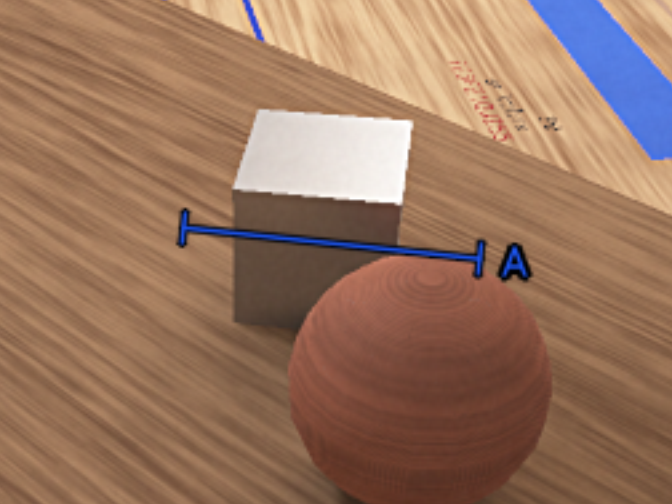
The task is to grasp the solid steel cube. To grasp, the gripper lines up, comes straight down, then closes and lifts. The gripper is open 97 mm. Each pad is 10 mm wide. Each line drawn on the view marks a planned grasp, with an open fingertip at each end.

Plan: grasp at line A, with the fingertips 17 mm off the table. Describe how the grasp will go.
It's held firmly, and lifts cleanly.
